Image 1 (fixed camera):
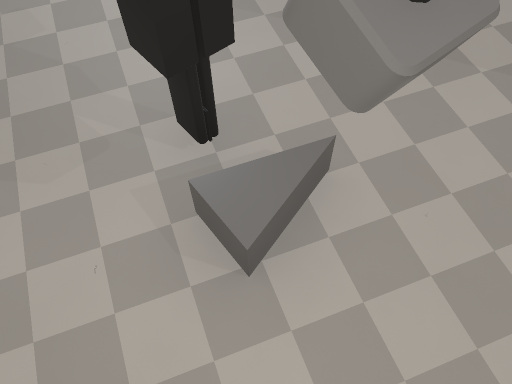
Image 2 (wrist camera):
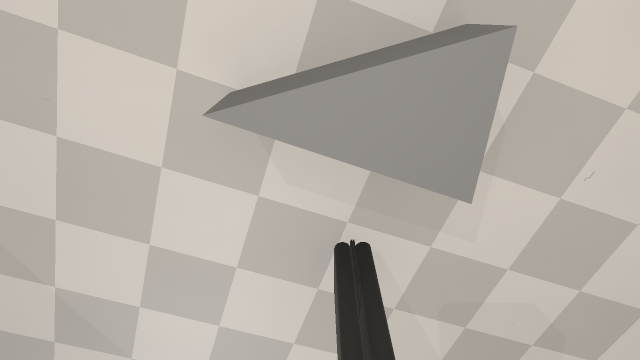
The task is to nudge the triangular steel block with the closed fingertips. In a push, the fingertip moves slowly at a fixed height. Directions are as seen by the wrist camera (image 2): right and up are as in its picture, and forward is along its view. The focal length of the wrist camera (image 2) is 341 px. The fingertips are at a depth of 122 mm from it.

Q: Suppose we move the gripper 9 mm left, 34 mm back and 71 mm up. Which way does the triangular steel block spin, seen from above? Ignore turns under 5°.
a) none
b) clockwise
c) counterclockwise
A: b

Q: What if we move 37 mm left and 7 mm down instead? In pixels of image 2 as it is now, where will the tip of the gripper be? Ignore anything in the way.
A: (249, 286)
